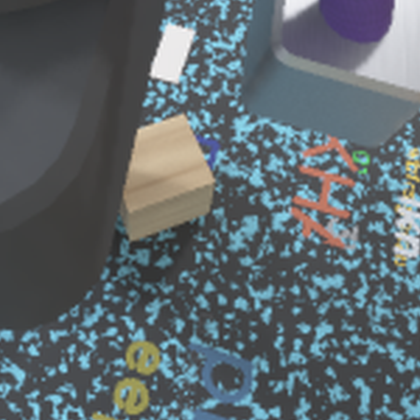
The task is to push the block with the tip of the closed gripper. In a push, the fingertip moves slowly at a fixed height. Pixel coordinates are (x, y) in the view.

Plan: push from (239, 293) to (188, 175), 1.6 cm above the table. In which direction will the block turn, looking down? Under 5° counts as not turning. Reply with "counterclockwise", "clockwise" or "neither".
counterclockwise
